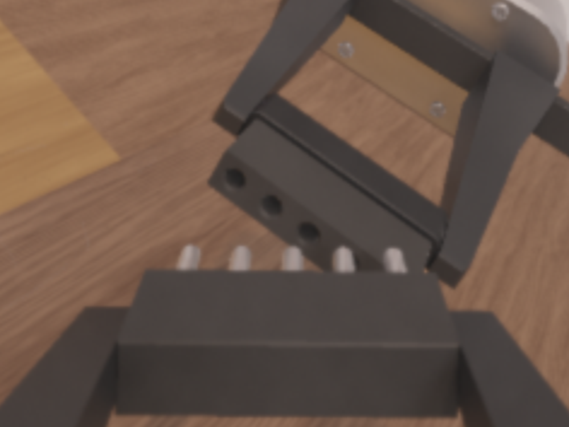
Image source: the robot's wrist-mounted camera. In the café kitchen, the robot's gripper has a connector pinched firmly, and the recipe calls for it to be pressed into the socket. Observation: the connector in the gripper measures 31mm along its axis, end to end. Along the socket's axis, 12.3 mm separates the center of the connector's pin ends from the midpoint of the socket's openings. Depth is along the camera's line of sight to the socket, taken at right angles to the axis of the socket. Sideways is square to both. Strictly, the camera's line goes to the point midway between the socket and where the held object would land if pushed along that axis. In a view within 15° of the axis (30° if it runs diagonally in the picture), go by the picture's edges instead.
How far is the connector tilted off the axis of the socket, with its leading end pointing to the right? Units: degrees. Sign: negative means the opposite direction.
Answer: -14

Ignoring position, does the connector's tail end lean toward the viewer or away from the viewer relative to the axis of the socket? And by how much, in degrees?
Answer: toward, 15°

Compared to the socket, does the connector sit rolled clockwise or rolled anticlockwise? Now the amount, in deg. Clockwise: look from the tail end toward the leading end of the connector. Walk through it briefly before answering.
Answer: Across its leading end, its midline runs from (181, 255) to (402, 258)
Matched to the socket, that would run from (196, 202) to (387, 310)
So it's rolled about 28° anticlockwise
=> anticlockwise, 28°

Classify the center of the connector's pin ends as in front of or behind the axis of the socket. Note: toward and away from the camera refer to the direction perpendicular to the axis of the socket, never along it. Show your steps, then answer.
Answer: Leading end at (292, 256), socket at (308, 234)
Gap along the axis ≈ 12.3 mm
Pushed straight in, it lands at (316, 216)
Its miss has a component of 19.8 px toward the viewer
Scale that way ≈ 5.03 px/mm
Offset = 19.8 / 5.03 = 3.9 mm
=> in front
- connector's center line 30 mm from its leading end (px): (288, 378)
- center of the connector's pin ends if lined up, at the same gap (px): (282, 276)
